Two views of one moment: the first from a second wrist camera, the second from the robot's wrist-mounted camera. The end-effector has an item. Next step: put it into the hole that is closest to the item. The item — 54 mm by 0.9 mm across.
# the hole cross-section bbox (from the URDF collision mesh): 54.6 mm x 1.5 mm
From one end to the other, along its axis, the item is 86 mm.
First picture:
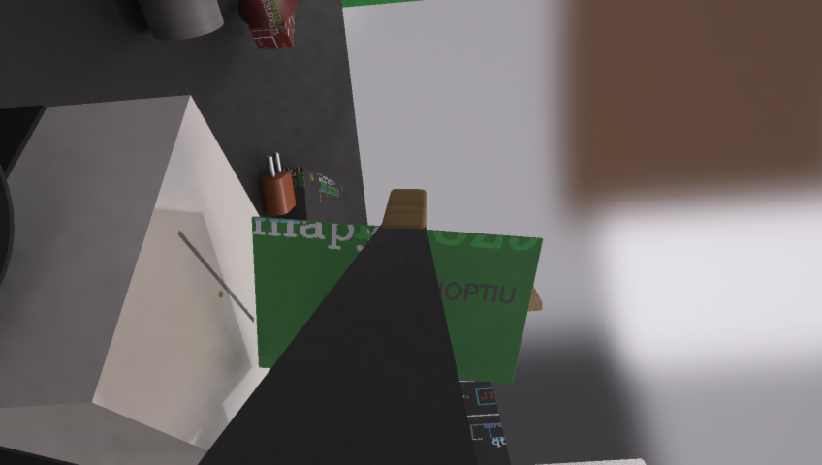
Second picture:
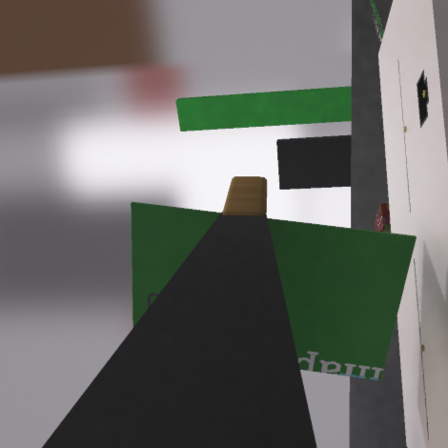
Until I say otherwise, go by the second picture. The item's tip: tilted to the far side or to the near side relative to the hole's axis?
far side
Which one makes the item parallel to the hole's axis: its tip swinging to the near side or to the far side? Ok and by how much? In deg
near side, 5.1°
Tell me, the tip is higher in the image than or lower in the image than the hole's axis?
higher
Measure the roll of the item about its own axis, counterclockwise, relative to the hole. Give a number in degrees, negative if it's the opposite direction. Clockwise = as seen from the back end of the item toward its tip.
-33.0
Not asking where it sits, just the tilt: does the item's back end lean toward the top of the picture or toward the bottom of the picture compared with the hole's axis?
up
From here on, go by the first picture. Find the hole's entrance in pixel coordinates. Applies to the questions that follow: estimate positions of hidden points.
x=222, y=283
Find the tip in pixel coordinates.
x=255, y=297
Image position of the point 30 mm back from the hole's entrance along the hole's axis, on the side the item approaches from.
x=323, y=276
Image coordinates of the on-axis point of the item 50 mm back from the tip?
x=414, y=307
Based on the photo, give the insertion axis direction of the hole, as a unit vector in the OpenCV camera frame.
[-1.00, 0.07, 0.03]
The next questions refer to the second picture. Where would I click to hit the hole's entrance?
x=421, y=346
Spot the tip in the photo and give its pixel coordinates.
x=397, y=313
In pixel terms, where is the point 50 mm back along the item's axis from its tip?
x=241, y=292
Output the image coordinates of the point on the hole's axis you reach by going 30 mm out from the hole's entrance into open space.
x=323, y=347
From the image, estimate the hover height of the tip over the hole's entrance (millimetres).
6 mm
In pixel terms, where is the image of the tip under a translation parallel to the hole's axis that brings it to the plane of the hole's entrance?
x=418, y=313
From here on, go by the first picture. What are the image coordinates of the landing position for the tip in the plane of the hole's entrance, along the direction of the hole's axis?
x=235, y=298
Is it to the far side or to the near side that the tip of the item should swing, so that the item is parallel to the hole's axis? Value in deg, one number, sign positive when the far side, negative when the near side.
5.2
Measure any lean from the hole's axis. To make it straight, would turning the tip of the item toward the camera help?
No
